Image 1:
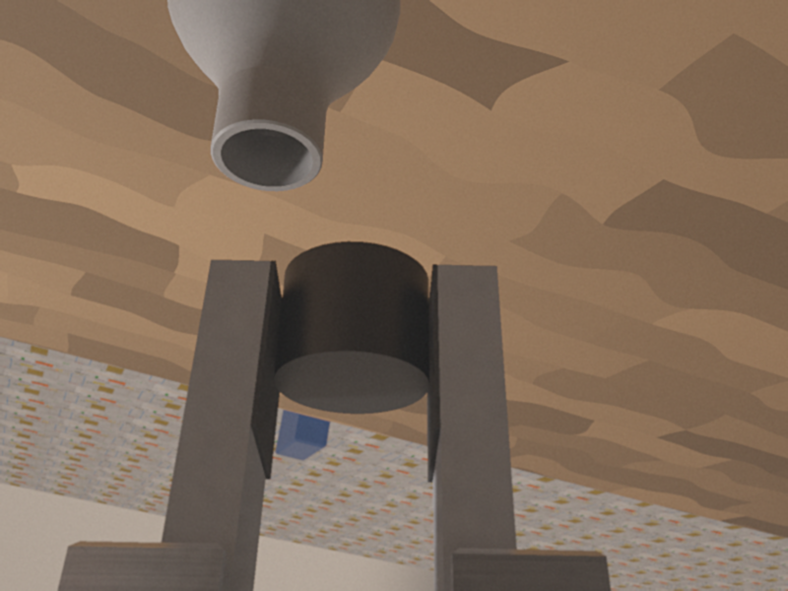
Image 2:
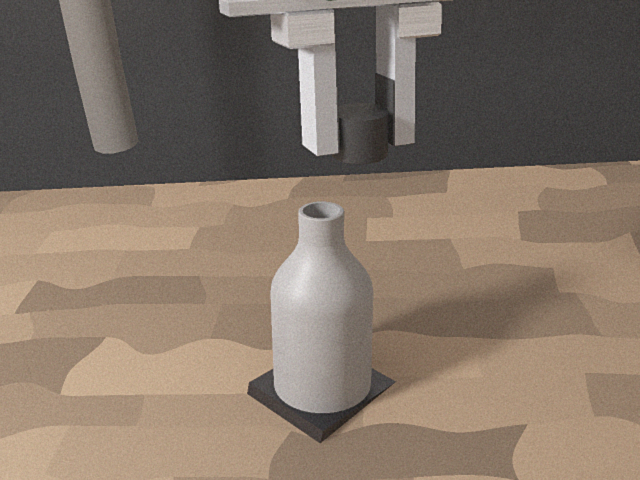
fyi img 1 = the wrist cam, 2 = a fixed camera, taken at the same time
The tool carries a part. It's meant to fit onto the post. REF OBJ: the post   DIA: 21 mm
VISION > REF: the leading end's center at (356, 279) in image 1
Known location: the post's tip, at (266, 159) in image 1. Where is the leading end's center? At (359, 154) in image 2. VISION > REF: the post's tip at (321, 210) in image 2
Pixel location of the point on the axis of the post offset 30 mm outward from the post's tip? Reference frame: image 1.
(250, 297)
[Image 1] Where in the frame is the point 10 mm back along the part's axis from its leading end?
(354, 330)
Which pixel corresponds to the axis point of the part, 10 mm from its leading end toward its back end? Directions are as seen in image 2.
(359, 133)
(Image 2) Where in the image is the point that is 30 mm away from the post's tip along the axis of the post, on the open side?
(320, 148)
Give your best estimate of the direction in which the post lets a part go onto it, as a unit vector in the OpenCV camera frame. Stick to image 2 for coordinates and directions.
[0.01, 0.90, 0.44]
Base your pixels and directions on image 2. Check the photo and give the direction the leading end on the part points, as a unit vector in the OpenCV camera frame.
[0.01, 0.90, 0.44]
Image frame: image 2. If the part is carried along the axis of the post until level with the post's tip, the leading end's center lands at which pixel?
(358, 205)
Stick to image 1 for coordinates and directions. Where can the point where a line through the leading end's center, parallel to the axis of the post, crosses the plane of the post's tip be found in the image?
(361, 165)
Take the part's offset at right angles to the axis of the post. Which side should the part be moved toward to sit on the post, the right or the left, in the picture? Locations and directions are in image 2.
left
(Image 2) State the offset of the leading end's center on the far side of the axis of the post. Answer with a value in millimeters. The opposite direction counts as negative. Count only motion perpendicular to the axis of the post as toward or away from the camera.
5
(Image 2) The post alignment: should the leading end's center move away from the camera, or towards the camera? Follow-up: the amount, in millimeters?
5 mm towards
